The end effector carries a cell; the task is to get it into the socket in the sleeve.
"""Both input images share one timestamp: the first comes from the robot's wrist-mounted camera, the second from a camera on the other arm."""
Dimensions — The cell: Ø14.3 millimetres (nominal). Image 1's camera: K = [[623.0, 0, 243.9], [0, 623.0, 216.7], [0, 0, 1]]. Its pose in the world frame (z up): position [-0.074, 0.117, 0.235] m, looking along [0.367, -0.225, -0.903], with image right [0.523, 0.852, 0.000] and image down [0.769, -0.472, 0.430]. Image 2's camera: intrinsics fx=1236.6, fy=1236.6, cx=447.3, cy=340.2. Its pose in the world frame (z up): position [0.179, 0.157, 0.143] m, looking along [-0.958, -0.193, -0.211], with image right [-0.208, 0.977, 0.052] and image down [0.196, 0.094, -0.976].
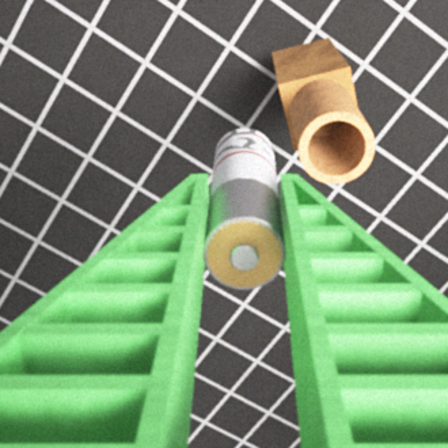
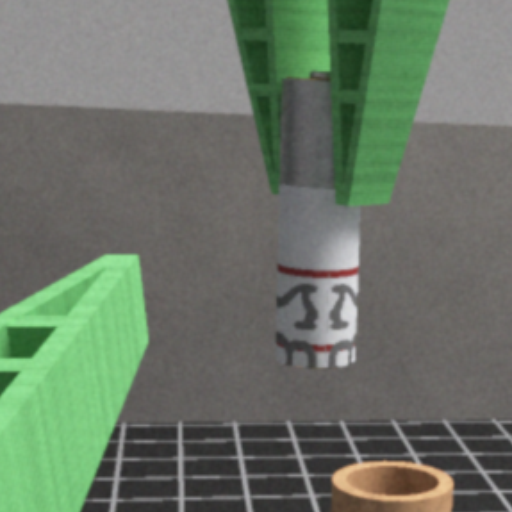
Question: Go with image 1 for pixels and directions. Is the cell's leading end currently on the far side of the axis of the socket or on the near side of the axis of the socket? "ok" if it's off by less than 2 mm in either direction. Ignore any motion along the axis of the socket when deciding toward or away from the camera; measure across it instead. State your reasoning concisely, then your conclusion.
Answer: Image 1: tip at (244, 156), socket at (336, 148)
Image 2: tip at (315, 360), socket at (392, 480)
Let g be the gap along the axis, d the offset away from image 1's camera, and s the offset to the right in image 1
s ≈ -23.4 mm
In image 1 it looks -7.0 mm out along the axis: 0.36 g + 0.92 d + 0.18 s = -7.0
In image 2 it looks 20.9 mm out along the axis: 0.95 g - 0.27 d - 0.17 s = 20.9
Solving: g = 15.3 mm, d = -9.0 mm
=> Near side
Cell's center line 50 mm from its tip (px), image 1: (244, 255)
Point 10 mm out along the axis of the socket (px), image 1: (342, 161)
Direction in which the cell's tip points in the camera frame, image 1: [0.00, -0.43, 0.90]
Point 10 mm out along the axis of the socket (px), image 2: (395, 423)
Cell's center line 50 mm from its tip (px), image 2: (323, 79)
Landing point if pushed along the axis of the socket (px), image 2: (312, 441)
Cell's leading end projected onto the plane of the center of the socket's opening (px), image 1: (244, 136)

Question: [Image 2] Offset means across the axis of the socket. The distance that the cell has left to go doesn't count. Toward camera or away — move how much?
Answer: 20.6 mm toward the camera.

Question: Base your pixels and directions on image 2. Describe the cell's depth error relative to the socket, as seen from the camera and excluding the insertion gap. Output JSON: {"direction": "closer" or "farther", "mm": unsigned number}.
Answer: {"direction": "farther", "mm": 20.6}
